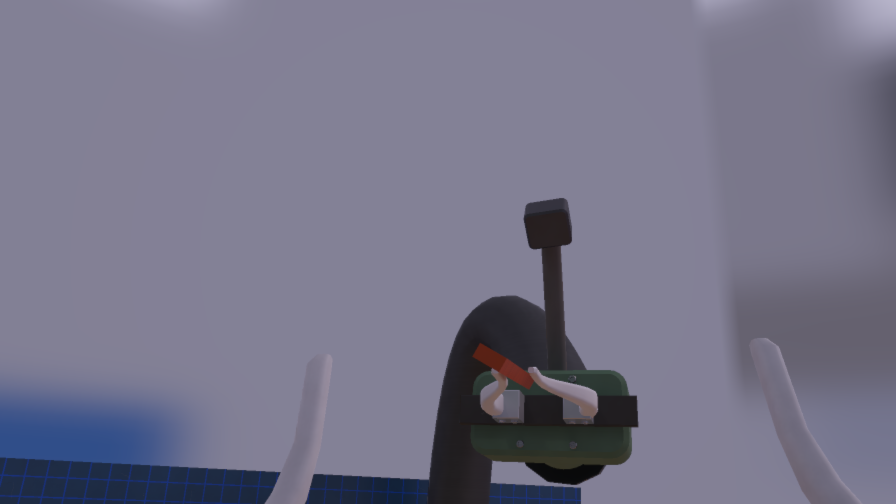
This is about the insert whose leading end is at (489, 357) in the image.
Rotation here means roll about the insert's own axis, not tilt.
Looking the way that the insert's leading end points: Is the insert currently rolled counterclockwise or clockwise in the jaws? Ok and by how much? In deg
counterclockwise, 30°
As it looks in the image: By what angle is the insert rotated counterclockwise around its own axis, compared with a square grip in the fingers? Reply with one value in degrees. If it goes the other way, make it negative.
-30
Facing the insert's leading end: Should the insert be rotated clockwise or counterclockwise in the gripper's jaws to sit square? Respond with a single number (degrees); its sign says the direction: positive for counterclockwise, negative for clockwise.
30
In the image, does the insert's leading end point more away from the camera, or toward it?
toward
